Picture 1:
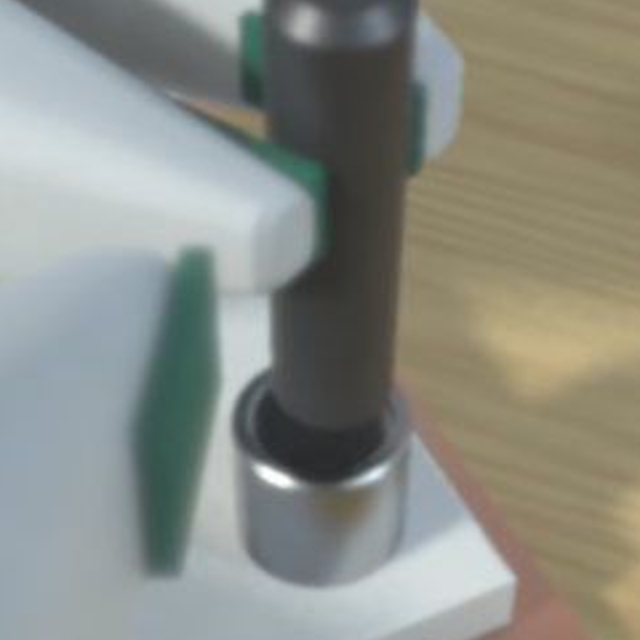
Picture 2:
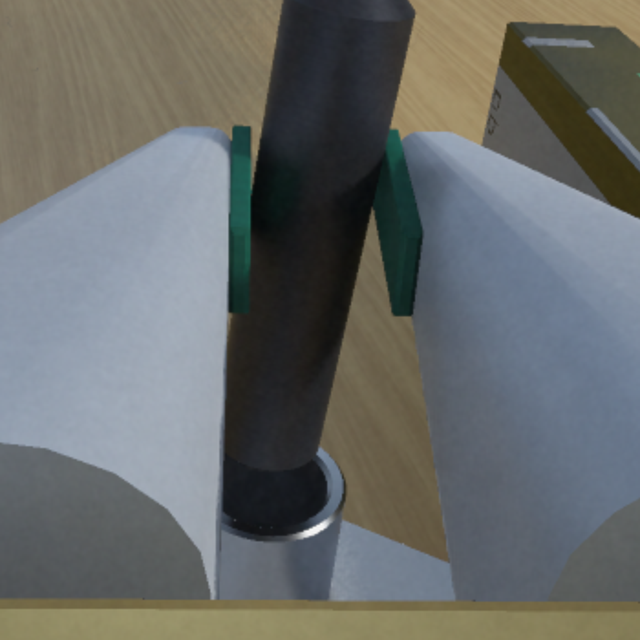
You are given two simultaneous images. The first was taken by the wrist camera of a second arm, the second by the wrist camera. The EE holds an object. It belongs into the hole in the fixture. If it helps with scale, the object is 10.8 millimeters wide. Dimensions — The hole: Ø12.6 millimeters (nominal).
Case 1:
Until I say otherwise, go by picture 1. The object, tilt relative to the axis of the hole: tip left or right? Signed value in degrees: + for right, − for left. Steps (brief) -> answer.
Tip at (331, 389)
30 mm back along its center line: (336, 154)
If it were straight, that would be at (334, 129)
The difference has a component of 2.1 px right
At about 13.19 px/mm, that's 2.1 / 13.19 = 0.2 mm
Its top leans asin(0.2 / 30) = 0° that way
Final answer: 0
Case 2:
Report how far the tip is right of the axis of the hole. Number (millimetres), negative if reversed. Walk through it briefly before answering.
Tip at (331, 389), hole at (321, 417)
Gap along the axis ≈ 3.7 mm
Pushed straight in, it lands at (331, 416)
Its miss has a component of 9.8 px right
Scale that way ≈ 11.07 px/mm
Offset = 9.8 / 11.07 = 0.9 mm
Final answer: 0.9
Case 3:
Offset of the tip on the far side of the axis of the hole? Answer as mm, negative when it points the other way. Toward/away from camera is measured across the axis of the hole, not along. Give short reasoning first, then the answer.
Picture 1: tip at (331, 389), hole at (321, 417)
Picture 2: tip at (264, 447), hole at (267, 479)
Let g be the gap along the axis, d the offset away from picture 1's camera, and s the offset to the right in picture 1
s ≈ 0.9 mm
In picture 1 it looks 2.5 mm out along the axis: 0.65 g + 0.76 d = 2.5
In picture 2 it looks 3.1 mm out along the axis: 0.73 g - 0.45 d + 0.51 s = 3.1
Solving: g = 3.7 mm, d = 0.1 mm
Final answer: 0.1
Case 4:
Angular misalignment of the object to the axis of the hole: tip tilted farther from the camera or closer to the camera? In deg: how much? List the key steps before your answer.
If it were straight, the object would be seen about 42° from end-on
It's seen about 36° from end-on
Its top leans 42 - 36 = 6° closer to the camera, so its tip points farther from the camera
Final answer: 6 degrees farther
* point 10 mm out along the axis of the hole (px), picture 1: (322, 342)
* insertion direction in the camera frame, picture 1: [-0.08, 0.63, 0.78]
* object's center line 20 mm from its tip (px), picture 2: (297, 276)
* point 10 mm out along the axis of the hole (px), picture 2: (276, 403)
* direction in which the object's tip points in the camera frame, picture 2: [-0.16, 0.87, 0.46]
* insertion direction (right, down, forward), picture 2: [-0.09, 0.85, 0.52]
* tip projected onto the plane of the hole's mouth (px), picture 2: (261, 474)
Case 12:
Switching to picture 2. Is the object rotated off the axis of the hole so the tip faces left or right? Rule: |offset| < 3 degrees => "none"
left
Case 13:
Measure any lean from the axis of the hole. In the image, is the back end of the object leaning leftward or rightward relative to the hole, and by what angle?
Rightward, 4°
